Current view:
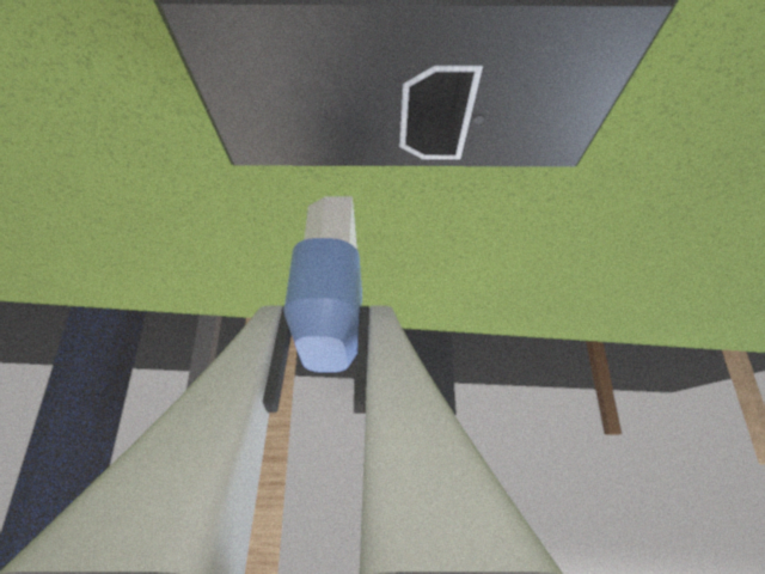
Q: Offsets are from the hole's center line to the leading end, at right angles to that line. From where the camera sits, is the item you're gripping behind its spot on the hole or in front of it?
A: Behind
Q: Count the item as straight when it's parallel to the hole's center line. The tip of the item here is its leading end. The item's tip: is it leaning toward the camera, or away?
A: away
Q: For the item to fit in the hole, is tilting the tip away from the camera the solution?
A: No
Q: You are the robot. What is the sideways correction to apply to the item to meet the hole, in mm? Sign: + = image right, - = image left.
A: +22.7 mm
